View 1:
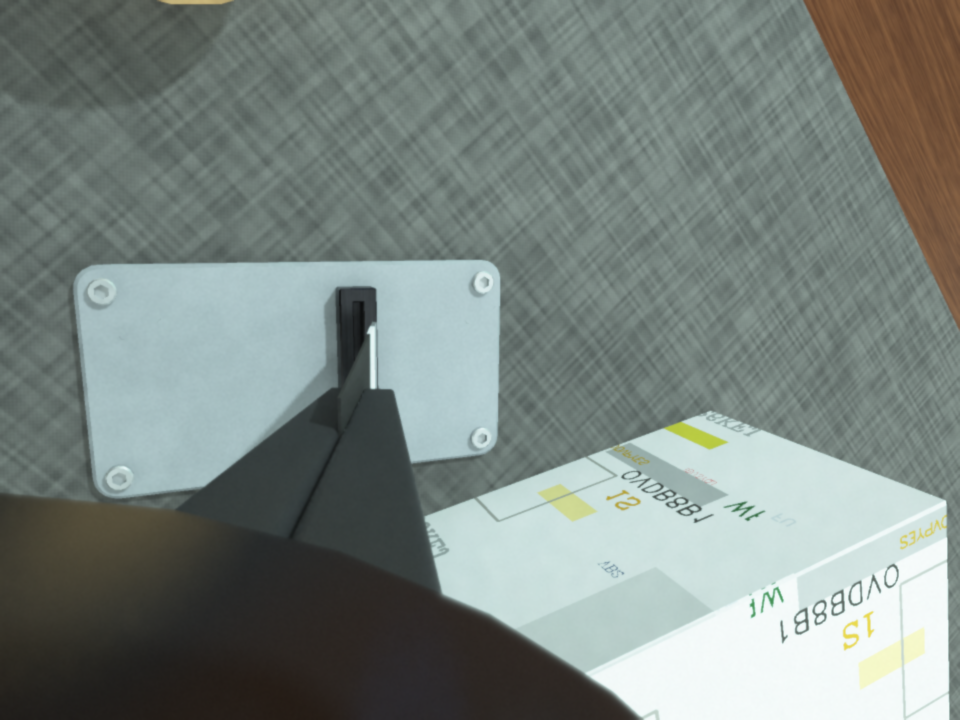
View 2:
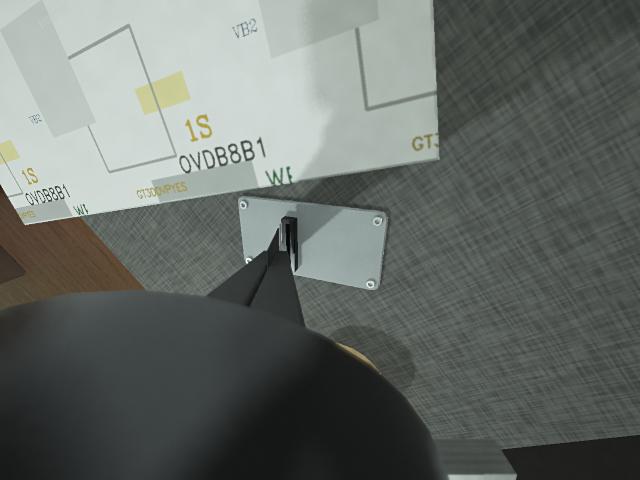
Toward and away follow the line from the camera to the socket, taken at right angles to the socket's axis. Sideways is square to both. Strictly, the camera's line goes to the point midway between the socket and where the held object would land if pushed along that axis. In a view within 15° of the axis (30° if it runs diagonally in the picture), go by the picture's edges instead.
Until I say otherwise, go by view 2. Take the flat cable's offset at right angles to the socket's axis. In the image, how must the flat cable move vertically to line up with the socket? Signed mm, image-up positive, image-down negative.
-3 mm

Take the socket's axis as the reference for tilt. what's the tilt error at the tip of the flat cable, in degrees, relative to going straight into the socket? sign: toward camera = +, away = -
-18.5°
